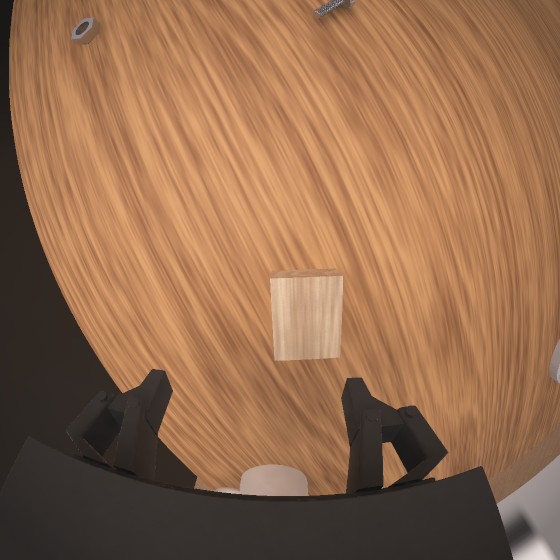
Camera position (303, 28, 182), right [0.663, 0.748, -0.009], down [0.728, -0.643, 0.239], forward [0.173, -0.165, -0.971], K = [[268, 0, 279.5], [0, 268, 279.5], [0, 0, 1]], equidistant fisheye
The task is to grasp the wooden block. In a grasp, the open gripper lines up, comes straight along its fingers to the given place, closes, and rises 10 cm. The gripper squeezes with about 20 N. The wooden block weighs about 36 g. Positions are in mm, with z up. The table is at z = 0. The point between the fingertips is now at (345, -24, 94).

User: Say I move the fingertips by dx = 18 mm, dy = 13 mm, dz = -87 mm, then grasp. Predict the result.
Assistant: It's held firmly, and lifts cleanly.
